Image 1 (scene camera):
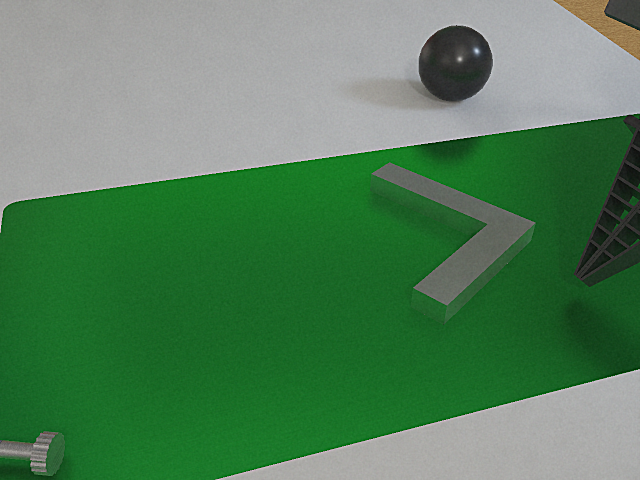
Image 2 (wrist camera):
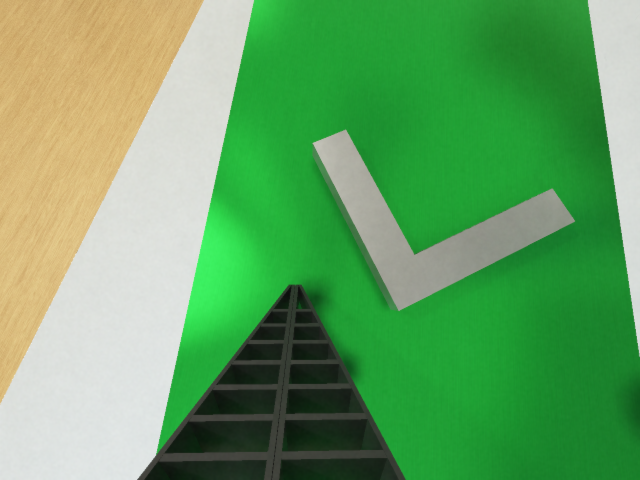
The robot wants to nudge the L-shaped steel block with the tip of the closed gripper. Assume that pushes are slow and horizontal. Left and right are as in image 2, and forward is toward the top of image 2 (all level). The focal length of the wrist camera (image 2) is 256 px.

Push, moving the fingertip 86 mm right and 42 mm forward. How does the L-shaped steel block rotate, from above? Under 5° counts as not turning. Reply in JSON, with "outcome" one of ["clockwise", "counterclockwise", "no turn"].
{"outcome": "no turn"}

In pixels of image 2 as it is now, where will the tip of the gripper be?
(435, 222)
